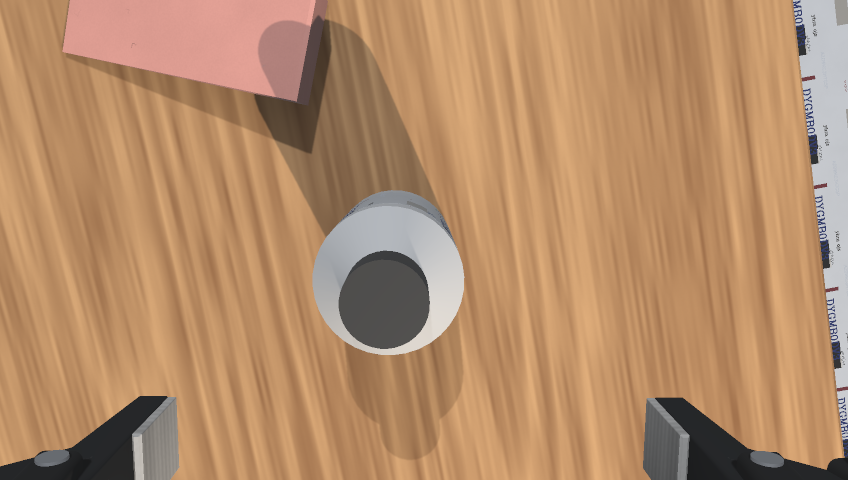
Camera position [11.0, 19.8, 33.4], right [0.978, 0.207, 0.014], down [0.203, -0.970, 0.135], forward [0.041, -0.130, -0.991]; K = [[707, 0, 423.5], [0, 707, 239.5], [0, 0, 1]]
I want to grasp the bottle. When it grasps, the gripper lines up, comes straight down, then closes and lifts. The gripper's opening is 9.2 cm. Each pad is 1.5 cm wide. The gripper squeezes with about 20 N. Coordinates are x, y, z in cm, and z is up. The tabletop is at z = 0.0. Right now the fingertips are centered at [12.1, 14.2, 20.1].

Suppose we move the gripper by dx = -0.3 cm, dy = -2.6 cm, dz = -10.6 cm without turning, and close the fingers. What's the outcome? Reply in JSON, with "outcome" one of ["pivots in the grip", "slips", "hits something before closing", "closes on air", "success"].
{"outcome": "closes on air"}

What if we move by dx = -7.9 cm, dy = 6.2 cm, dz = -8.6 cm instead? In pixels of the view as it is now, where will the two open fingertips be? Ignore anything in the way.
[45, 74] and [351, 77]

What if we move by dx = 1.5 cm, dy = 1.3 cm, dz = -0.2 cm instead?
[269, 382] and [729, 383]

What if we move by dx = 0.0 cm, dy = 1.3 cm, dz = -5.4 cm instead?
[252, 306] and [591, 307]
